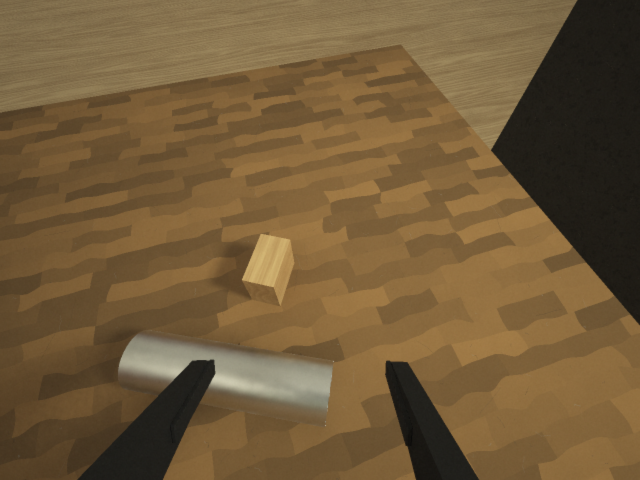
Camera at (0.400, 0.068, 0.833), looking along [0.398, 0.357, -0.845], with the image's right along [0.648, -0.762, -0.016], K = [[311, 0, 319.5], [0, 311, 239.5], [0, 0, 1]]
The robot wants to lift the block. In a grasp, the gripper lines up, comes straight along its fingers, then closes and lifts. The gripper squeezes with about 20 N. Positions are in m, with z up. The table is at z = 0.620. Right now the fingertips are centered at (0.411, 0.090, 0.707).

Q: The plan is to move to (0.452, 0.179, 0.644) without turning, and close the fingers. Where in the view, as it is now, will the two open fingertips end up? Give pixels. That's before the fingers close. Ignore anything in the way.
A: (207, 250) and (298, 250)

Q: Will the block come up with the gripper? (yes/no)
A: yes

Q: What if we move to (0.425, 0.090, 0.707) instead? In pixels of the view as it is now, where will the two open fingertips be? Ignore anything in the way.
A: (242, 338) and (404, 339)

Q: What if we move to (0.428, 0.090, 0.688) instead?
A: (257, 344) and (399, 345)
